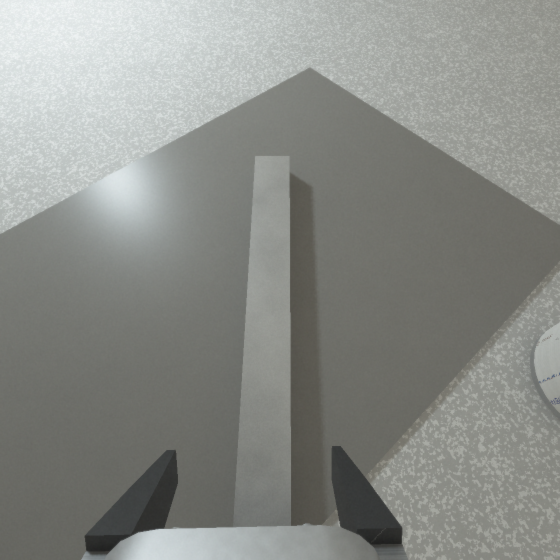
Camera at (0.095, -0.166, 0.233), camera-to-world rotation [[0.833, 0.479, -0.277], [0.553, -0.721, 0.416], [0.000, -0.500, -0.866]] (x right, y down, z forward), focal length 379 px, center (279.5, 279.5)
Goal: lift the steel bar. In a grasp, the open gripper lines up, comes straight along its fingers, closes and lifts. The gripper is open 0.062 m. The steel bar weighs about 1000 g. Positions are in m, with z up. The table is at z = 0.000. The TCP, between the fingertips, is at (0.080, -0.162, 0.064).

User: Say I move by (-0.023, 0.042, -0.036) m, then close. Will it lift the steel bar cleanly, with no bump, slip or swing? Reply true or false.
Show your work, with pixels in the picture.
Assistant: Open fingertips: (211, 374) and (324, 372)
Their height above the table: 0.028 m
Way in: clear.
Between the pads: nothing. They close 0.008 m short of it.
Answer: false

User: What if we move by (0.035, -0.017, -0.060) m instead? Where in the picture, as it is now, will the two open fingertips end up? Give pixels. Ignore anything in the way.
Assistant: (237, 549) and (362, 546)
